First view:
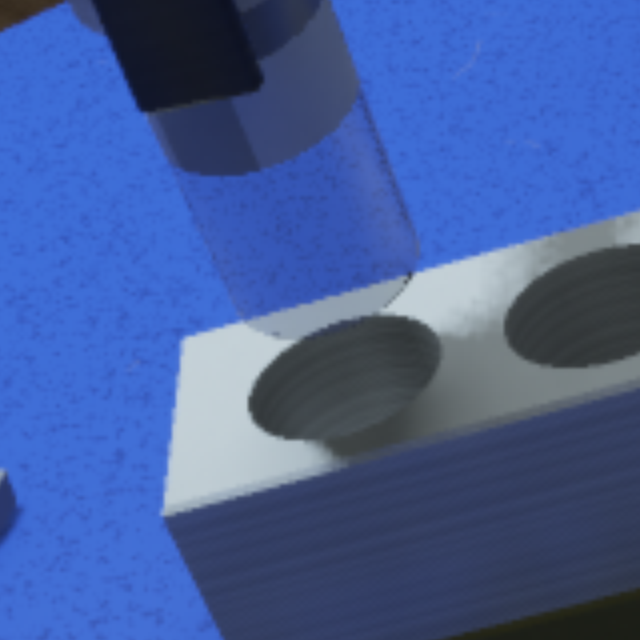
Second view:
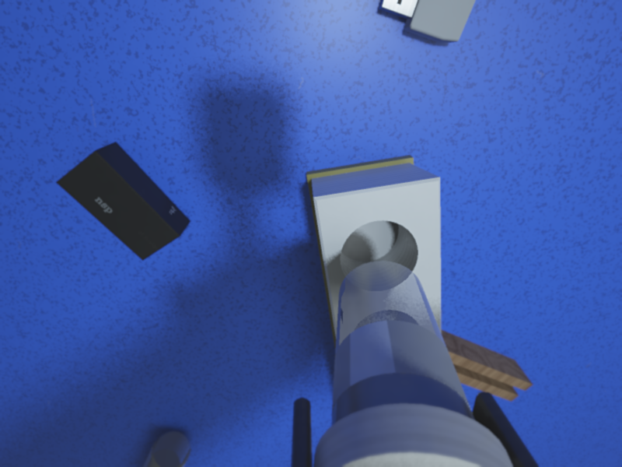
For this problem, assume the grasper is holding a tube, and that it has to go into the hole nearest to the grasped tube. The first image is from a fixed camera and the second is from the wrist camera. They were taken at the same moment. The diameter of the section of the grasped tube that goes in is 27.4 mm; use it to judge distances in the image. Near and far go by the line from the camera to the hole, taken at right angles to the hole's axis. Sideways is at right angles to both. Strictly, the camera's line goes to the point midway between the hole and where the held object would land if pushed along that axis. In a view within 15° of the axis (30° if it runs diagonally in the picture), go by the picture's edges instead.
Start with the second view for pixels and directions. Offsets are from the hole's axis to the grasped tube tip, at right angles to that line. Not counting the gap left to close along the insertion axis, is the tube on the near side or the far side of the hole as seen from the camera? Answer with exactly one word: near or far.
far
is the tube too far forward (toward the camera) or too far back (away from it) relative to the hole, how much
too far back, 3 mm
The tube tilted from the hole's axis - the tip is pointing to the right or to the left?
right
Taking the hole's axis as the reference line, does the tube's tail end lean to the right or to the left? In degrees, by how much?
7.7 deg left
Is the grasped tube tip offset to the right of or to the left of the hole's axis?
left
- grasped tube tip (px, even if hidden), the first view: (328, 275)
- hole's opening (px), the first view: (344, 375)
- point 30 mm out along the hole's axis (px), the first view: (275, 206)
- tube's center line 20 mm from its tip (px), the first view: (282, 165)
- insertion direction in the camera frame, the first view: [0.28, 0.78, 0.56]
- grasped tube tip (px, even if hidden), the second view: (380, 296)
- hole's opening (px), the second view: (379, 257)
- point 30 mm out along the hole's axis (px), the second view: (401, 301)
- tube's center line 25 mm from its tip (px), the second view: (389, 352)
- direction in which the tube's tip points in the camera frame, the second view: [0.11, -0.39, 0.91]
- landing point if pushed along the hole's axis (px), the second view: (369, 268)
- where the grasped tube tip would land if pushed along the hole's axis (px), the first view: (371, 384)
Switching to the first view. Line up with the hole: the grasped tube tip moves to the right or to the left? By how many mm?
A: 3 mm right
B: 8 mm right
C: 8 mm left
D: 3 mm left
D
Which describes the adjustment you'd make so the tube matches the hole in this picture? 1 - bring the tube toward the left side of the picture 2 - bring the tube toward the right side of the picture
1
